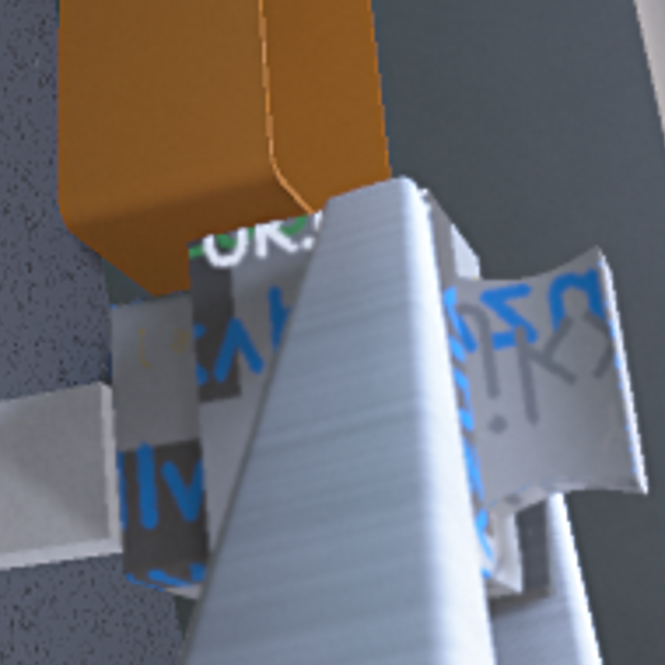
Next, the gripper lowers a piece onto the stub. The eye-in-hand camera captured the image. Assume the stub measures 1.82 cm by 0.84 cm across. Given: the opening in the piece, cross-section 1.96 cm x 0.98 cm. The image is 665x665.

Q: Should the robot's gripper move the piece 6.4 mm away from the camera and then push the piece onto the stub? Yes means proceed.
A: Yes. It's already straight, so go ahead.
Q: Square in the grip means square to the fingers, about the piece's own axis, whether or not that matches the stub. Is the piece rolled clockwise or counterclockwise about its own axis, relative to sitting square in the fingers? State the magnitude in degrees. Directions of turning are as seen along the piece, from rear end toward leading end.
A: Counterclockwise, 30.5 deg
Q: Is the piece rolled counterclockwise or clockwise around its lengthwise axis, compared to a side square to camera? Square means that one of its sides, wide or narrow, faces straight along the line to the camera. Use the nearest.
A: Clockwise
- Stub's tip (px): [121, 466]
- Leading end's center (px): [154, 457]
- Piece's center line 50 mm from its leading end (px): [606, 373]
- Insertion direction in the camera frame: [-0.96, 0.21, 0.18]
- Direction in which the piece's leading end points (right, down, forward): [-0.96, 0.20, 0.18]
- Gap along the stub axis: 7.1 mm
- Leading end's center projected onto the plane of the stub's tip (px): [97, 466]
